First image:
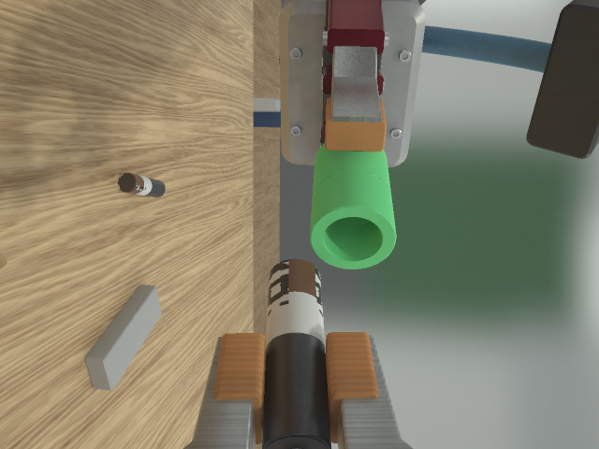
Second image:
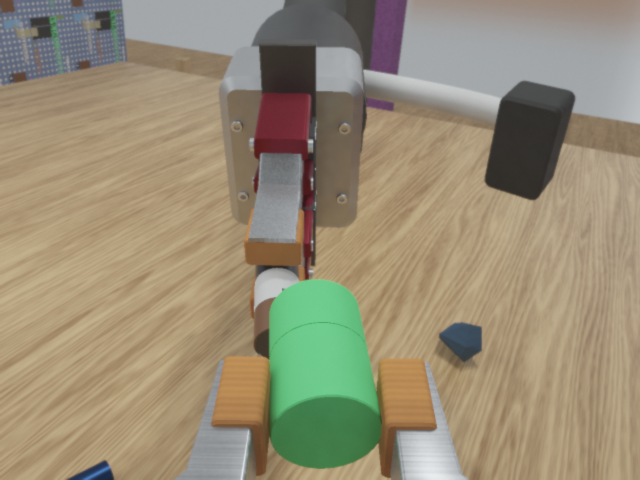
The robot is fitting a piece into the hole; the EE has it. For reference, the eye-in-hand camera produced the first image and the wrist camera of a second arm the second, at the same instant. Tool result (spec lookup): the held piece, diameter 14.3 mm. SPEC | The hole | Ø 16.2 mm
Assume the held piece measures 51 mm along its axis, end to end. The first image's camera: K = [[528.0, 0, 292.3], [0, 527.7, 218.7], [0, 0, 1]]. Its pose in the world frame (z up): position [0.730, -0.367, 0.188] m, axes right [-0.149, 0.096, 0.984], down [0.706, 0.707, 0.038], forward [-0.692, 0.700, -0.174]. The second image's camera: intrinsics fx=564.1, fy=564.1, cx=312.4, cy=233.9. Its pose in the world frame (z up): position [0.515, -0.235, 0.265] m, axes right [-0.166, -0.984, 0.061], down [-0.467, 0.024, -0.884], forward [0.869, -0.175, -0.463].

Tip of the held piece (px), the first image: [294, 276]
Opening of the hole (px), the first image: [352, 239]
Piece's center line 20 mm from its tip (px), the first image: [295, 334]
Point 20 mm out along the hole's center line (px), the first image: [354, 294]
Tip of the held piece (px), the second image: [278, 345]
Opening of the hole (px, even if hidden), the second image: [314, 314]
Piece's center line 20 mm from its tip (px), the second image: [277, 296]
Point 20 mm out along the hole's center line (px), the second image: [309, 268]
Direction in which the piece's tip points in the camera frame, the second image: [0.06, 0.61, -0.79]
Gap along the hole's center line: 5.2 mm
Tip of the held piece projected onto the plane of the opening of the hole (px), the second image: [279, 358]
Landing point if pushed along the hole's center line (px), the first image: [295, 263]
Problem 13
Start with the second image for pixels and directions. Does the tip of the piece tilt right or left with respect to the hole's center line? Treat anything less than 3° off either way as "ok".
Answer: ok
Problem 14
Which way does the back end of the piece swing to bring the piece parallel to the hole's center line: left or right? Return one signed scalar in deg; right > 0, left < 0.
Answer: 0
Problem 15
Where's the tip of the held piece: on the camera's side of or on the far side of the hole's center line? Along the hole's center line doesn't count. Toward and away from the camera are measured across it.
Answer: Far side
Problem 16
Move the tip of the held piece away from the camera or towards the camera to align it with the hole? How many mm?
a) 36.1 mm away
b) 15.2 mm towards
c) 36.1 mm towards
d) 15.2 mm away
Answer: b
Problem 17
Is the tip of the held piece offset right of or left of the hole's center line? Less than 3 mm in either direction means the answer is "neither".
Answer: Left
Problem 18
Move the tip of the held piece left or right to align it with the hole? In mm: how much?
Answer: 10.1 mm right
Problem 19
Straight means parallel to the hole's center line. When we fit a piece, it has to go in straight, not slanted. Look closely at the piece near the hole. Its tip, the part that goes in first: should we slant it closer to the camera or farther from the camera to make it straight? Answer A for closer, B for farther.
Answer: A
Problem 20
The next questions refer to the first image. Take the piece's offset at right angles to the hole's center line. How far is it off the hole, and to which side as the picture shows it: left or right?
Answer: 15.5 mm to the left
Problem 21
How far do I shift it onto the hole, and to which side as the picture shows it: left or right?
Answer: 15.5 mm to the right
